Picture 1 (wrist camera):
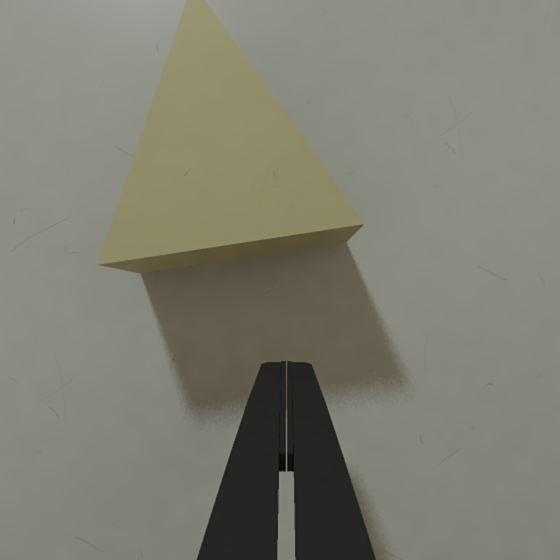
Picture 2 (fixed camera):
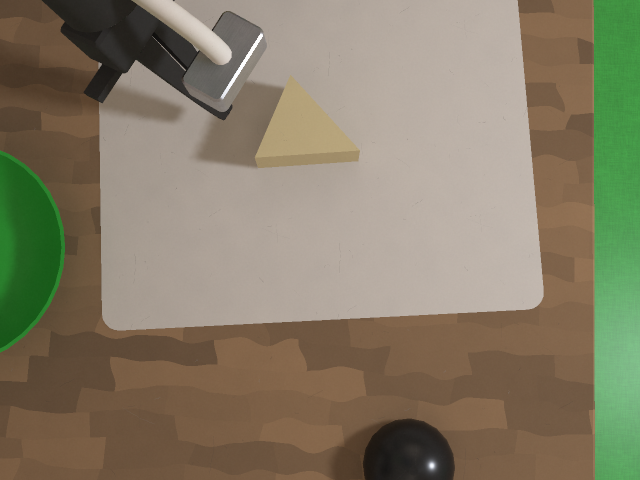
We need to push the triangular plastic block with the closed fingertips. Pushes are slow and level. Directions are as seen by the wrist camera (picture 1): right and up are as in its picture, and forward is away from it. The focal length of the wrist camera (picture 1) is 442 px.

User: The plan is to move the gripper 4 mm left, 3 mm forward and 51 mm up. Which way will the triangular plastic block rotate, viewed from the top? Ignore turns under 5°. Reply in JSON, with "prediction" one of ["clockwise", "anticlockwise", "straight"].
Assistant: {"prediction": "anticlockwise"}
